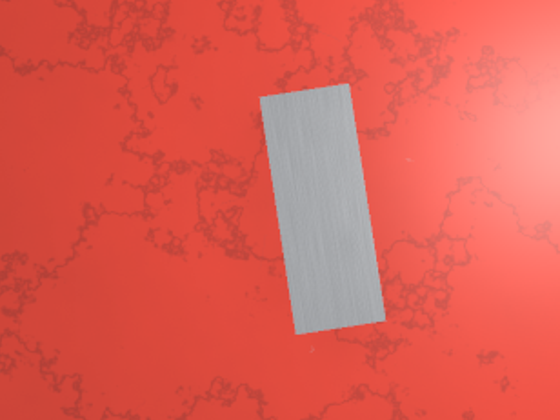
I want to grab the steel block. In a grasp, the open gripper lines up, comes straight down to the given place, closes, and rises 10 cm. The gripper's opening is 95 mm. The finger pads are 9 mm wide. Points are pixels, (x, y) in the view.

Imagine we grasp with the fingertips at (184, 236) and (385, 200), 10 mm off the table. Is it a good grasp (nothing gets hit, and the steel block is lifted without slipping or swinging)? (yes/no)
yes
